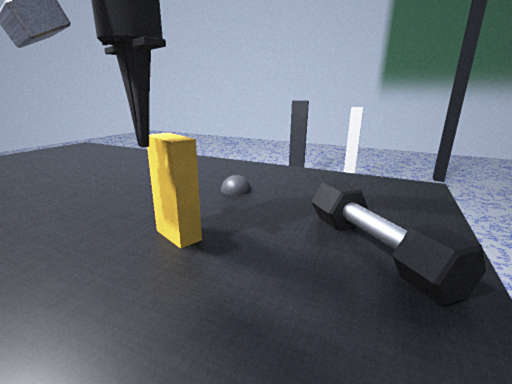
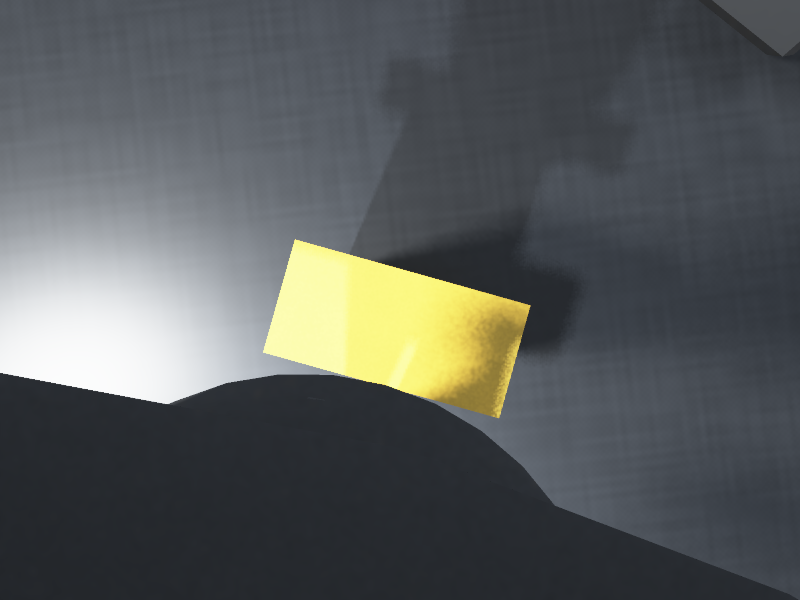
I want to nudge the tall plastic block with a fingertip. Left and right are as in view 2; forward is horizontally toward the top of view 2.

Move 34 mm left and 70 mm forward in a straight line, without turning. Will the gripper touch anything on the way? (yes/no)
yes
